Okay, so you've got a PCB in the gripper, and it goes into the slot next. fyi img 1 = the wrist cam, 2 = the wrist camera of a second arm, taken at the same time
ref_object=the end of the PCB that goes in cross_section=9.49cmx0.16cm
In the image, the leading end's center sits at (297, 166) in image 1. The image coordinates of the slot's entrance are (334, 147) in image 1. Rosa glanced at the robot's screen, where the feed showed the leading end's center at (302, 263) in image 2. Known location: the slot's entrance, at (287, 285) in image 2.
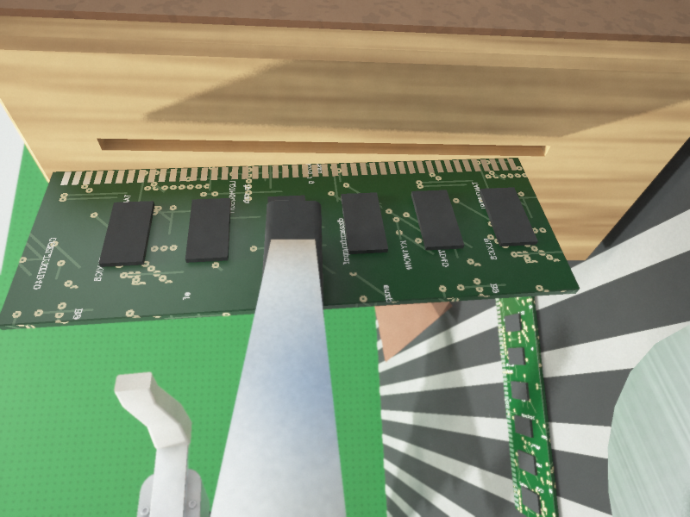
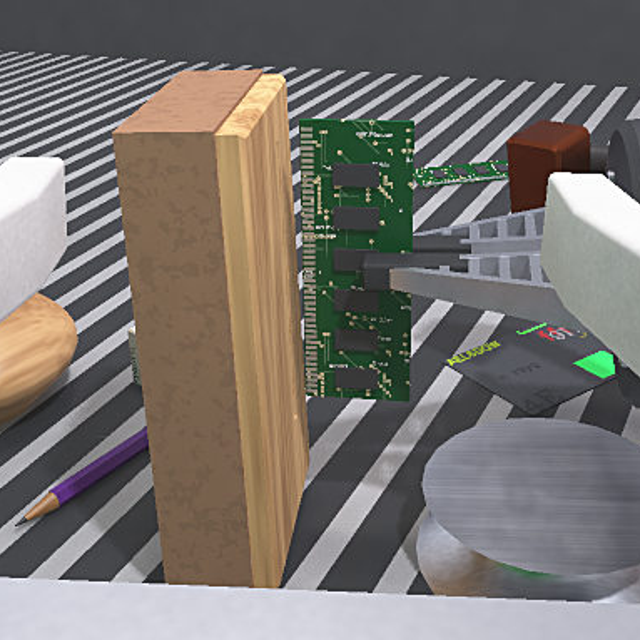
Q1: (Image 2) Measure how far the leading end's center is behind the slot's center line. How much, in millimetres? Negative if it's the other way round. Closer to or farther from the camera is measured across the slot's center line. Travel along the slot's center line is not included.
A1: -3.6
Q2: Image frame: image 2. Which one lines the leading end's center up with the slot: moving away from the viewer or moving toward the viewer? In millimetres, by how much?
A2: 3.6 mm away
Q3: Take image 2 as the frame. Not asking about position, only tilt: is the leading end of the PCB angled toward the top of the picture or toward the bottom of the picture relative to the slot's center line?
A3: Up
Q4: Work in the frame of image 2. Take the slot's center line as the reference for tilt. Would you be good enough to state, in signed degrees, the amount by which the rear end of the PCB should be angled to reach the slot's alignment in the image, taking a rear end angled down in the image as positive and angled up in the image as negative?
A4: -2°
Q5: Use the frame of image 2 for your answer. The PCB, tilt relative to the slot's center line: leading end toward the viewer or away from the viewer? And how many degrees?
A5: 2° toward
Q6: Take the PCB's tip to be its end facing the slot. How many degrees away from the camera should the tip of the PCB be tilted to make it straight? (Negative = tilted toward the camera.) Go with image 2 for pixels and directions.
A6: 2°
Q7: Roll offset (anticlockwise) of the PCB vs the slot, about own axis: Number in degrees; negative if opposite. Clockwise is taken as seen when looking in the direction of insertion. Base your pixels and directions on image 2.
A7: +1
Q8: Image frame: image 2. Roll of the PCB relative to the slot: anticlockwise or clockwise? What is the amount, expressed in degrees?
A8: 1° anticlockwise
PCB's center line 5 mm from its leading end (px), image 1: (298, 183)
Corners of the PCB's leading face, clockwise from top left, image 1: (66, 170), (507, 157), (504, 162), (69, 176)
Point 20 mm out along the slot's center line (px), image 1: (339, 219)
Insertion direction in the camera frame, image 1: [-0.07, -0.81, 0.58]
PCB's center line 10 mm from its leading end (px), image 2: (334, 264)
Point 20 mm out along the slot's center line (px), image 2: (349, 286)
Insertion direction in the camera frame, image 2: [-0.98, 0.01, 0.19]
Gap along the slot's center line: 5.5 mm
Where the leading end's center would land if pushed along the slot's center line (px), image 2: (285, 263)
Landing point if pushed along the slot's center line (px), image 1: (297, 148)
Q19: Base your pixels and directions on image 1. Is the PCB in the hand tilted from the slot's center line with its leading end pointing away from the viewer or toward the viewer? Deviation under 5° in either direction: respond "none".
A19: none
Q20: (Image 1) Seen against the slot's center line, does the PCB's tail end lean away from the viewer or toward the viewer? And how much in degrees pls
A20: 1° toward
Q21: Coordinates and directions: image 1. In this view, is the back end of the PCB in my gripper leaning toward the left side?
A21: No
